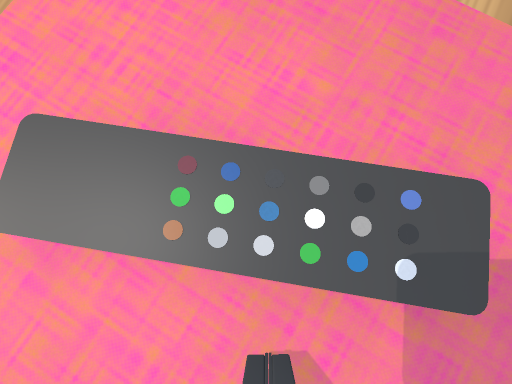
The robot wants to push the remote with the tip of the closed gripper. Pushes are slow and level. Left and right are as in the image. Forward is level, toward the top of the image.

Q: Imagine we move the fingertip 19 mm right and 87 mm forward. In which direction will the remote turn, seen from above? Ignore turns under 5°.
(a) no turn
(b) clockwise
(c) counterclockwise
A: c
